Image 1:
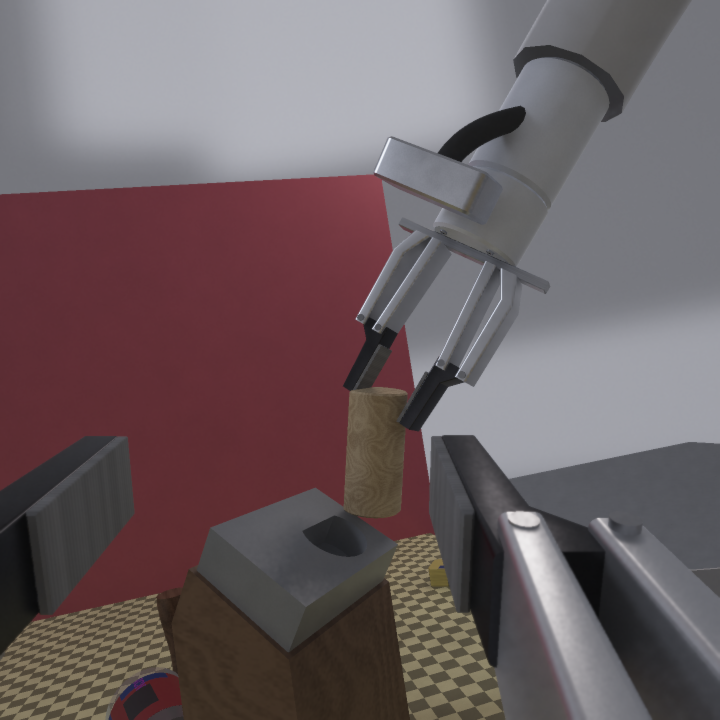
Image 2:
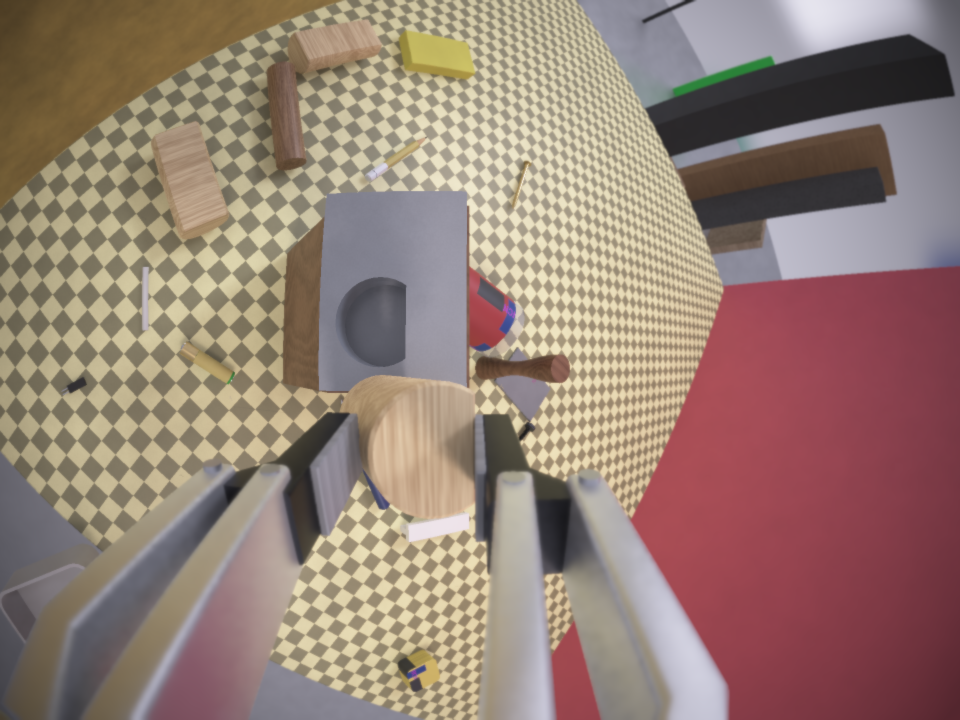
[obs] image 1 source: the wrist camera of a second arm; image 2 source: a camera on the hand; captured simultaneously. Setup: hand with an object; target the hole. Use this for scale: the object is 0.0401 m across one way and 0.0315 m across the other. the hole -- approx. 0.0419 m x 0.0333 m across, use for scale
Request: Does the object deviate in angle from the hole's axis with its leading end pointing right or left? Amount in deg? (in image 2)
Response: 19° left
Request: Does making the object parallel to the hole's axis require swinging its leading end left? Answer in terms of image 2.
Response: No
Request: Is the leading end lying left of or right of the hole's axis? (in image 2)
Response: Right
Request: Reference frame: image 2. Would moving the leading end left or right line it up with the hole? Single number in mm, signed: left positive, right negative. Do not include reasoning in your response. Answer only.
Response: 2.0
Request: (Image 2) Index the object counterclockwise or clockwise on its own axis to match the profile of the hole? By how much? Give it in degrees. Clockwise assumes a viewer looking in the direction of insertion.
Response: 0°
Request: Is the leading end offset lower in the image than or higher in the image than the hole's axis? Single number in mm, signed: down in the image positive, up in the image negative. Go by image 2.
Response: 44.4
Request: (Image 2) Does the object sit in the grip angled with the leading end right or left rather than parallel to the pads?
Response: Left
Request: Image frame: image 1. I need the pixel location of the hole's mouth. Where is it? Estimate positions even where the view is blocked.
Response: (334, 533)
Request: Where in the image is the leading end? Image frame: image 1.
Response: (370, 508)
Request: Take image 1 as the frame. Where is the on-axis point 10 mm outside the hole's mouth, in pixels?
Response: (339, 519)
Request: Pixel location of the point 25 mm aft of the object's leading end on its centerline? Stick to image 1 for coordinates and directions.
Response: (372, 471)
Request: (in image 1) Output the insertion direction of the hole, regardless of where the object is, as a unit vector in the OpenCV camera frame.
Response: [-0.33, 0.91, 0.23]
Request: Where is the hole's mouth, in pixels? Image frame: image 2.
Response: (379, 321)
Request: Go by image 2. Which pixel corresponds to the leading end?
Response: (382, 419)
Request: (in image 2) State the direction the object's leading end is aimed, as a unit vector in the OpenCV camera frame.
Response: [-0.41, 0.02, 0.91]
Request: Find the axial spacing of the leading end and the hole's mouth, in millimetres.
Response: 3.6
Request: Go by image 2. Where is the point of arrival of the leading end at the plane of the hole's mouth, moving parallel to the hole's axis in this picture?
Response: (383, 418)
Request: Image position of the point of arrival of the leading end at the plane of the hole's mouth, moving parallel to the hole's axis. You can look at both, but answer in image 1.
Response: (369, 512)
